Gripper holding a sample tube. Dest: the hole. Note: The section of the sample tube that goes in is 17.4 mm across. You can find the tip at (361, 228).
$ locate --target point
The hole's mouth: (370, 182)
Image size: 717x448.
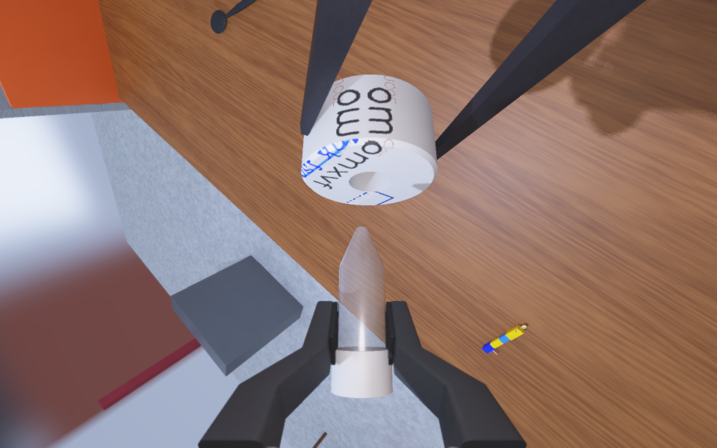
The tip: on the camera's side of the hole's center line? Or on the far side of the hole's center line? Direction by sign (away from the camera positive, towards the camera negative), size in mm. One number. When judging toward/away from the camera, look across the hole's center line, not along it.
-5.4
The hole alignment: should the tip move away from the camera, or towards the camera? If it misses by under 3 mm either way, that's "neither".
away
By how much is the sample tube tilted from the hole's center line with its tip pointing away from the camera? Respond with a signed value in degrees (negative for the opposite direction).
0.0
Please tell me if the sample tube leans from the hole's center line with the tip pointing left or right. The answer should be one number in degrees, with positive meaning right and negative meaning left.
0.0
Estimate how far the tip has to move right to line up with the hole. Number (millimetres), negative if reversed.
+4.0
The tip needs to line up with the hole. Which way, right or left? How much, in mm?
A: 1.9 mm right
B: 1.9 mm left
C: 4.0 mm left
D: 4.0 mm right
D
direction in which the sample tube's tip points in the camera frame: [0.00, -0.94, 0.33]
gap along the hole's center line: 23.3 mm
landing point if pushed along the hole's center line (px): (361, 176)
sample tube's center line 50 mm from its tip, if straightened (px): (361, 365)
